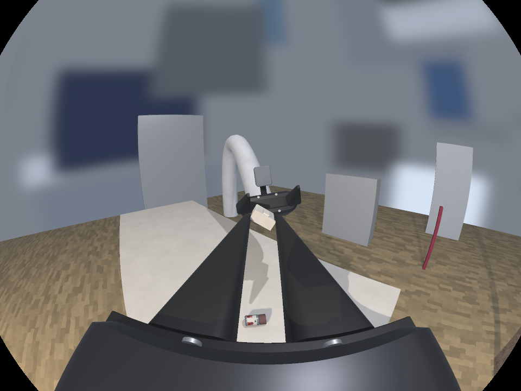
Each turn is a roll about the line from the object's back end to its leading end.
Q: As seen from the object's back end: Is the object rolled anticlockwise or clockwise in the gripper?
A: Clockwise

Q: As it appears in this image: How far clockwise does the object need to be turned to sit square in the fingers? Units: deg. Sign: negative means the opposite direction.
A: -29

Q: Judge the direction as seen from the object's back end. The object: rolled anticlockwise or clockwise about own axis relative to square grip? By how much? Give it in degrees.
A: 29° clockwise

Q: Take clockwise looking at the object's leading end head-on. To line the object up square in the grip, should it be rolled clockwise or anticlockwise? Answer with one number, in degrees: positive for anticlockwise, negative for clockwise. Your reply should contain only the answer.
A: -29
